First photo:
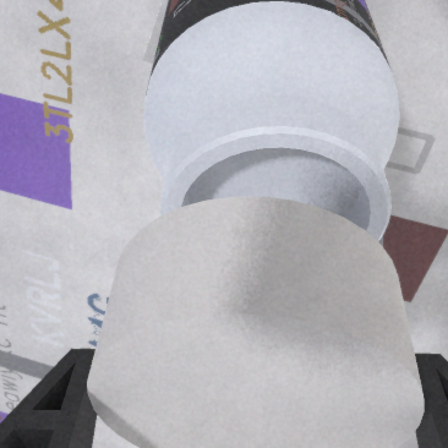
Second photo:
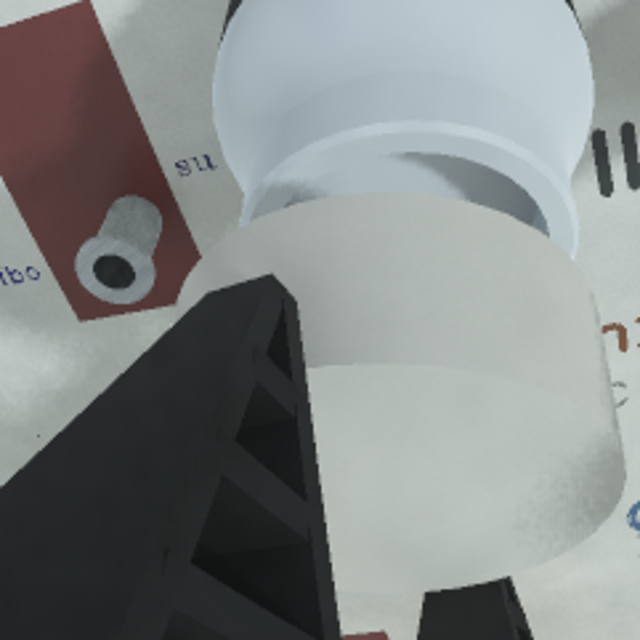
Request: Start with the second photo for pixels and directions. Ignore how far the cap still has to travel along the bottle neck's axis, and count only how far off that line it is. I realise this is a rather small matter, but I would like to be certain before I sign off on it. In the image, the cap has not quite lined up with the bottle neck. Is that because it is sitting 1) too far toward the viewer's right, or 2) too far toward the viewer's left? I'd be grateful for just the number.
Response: 2
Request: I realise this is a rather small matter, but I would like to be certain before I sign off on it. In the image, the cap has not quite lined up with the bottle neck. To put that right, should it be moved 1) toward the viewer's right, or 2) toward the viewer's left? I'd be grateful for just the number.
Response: 1
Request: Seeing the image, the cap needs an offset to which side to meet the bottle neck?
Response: The right
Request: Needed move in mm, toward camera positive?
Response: -3.7 mm
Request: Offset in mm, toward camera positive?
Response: 3.7 mm
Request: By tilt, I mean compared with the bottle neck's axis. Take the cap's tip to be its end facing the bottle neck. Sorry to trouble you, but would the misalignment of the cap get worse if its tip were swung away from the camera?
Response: Yes
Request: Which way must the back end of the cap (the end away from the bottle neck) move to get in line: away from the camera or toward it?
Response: Away from the camera
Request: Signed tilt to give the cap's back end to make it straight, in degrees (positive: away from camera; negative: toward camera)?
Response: +2°
